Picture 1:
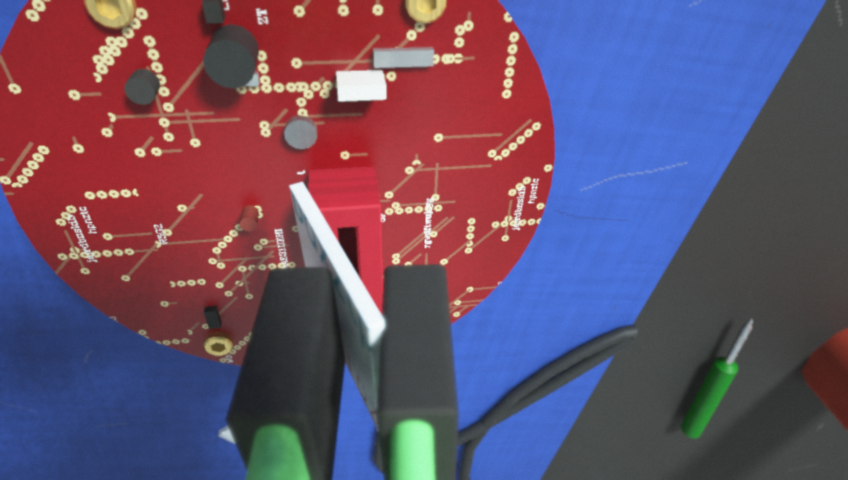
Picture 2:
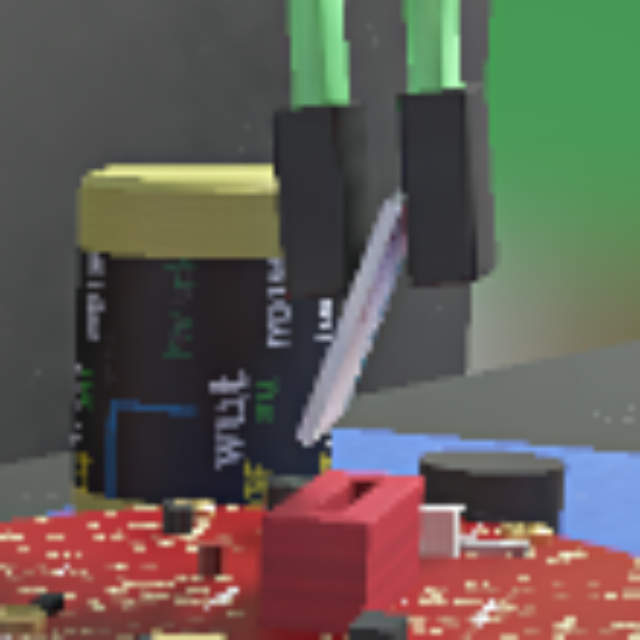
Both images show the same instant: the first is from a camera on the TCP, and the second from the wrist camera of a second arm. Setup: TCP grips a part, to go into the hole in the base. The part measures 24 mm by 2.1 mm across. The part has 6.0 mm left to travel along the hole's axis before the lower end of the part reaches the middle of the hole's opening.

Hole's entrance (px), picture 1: x=350, y=279
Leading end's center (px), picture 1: x=306, y=240
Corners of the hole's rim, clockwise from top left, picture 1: x=336, y=229, x=356, y=228, x=362, y=321, x=345, y=323
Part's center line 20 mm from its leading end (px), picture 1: x=348, y=320
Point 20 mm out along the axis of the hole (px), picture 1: x=356, y=357
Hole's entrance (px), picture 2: x=346, y=494
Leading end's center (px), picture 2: x=320, y=426
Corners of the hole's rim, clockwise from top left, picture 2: x=309, y=510, x=353, y=477, x=380, y=479, x=338, y=512
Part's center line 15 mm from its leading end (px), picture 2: x=361, y=318
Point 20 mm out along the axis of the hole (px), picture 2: x=355, y=333
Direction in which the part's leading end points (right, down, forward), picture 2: [-0.28, 0.88, 0.39]
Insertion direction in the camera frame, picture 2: [0.00, 0.97, 0.26]
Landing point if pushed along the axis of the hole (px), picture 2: x=318, y=471
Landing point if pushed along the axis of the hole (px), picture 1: x=306, y=219
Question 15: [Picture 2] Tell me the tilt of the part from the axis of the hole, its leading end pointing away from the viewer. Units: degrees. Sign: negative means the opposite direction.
+6
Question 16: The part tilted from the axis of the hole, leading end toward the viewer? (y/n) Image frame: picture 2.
No
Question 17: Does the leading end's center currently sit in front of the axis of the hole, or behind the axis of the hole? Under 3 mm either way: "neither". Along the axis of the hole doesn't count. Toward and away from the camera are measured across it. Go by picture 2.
Behind
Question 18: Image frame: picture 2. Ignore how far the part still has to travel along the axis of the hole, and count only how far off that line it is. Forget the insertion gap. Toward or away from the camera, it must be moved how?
Toward the camera
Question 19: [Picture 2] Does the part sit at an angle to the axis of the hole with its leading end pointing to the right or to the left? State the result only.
Left
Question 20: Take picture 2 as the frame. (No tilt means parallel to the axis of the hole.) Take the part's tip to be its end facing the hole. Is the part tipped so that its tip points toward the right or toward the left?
Its tip points toward the left.
